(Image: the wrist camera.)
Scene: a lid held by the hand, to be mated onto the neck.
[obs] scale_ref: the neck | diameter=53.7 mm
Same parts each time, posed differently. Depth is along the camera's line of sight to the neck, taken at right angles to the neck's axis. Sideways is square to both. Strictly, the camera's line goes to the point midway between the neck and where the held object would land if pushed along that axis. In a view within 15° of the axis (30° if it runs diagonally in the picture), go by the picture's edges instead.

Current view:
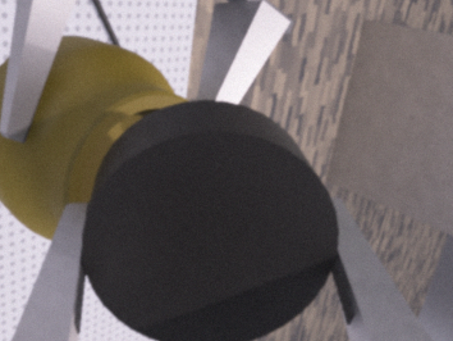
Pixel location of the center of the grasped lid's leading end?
(202, 205)

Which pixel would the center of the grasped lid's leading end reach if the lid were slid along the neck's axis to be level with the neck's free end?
(156, 177)

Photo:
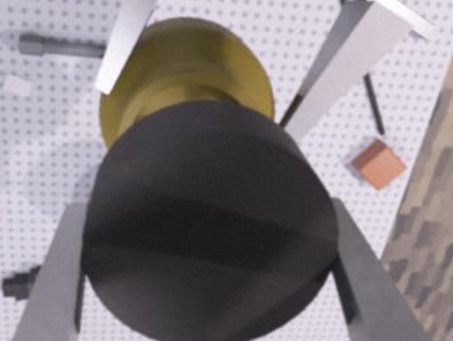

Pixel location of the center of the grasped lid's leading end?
(202, 205)

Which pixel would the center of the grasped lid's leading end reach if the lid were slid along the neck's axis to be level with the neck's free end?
(192, 147)

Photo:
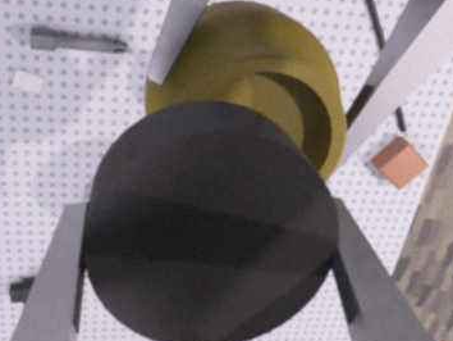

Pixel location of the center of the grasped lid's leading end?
(200, 205)

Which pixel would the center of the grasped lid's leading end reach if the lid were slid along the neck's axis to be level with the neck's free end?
(193, 169)

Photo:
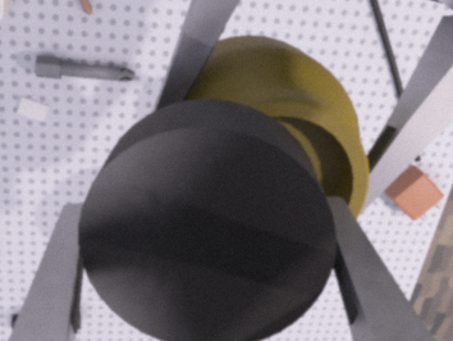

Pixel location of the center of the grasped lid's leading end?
(207, 205)

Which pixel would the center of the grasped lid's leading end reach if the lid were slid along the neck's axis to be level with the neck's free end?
(205, 196)

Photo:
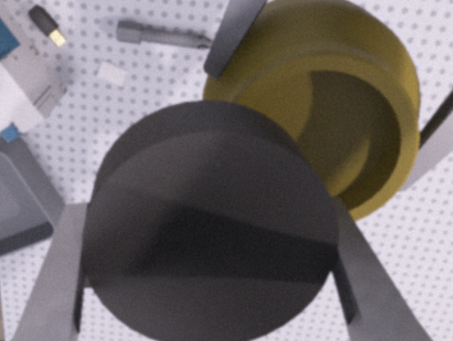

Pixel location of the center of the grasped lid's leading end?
(202, 205)

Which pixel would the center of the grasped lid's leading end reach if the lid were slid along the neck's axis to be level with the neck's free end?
(207, 181)

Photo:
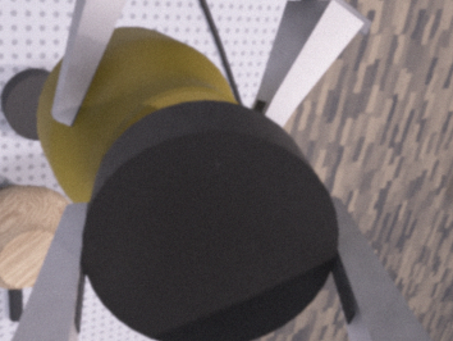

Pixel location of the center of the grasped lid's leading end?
(202, 205)

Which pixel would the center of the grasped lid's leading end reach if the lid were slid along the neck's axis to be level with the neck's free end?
(173, 175)

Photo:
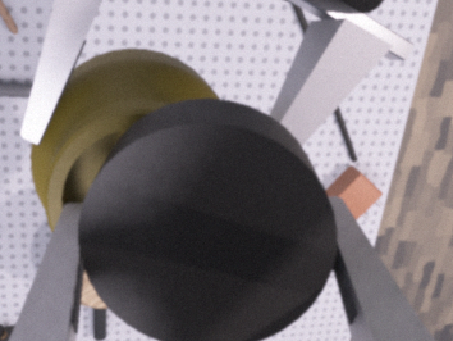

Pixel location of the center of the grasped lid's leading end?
(206, 205)

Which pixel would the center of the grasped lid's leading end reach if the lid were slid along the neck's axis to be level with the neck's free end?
(202, 195)

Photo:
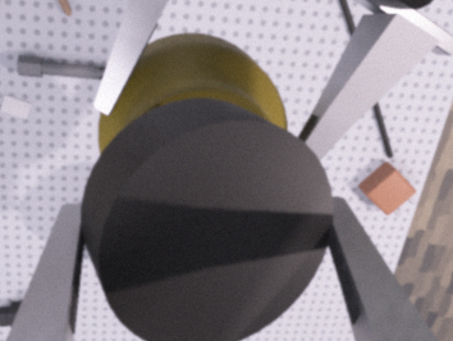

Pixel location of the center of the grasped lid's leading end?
(190, 206)

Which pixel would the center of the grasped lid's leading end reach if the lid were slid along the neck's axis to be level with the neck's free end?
(185, 172)
